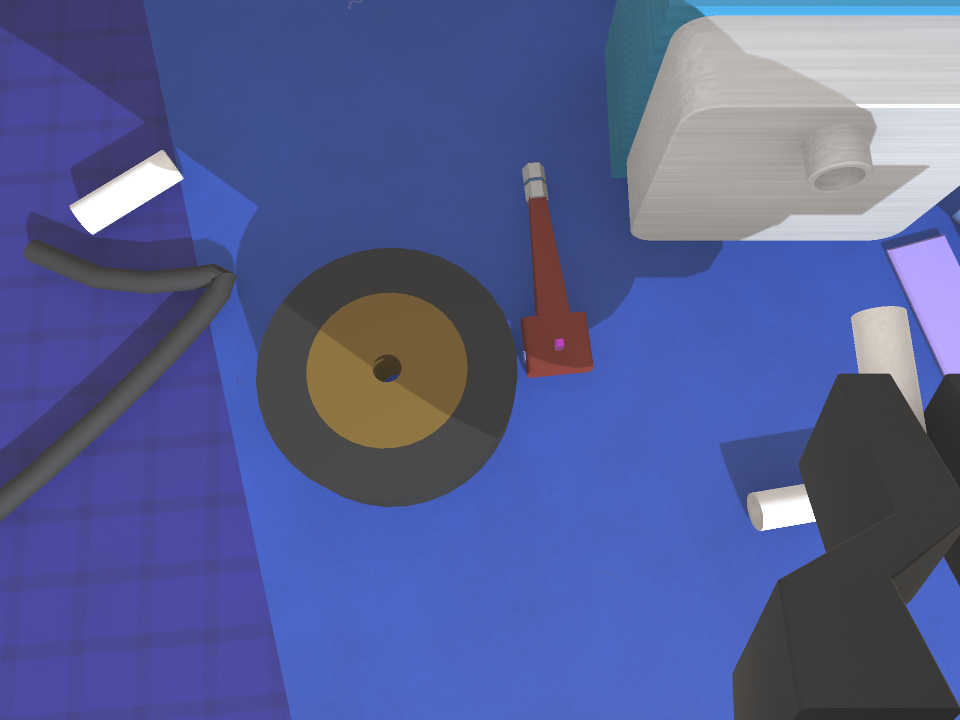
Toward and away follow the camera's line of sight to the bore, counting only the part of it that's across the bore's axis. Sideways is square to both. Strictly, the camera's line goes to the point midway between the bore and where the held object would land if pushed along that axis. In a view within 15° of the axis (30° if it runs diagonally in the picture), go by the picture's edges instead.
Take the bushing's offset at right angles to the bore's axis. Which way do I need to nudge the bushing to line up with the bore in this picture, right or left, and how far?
Left, 2.9 mm

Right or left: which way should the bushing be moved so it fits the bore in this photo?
left

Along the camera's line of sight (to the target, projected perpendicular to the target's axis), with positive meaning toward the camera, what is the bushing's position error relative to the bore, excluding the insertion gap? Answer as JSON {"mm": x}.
{"mm": 3.9}

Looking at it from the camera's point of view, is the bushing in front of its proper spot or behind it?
front

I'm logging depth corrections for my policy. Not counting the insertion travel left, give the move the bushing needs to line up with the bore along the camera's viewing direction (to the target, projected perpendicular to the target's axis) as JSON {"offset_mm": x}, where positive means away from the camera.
{"offset_mm": 3.9}
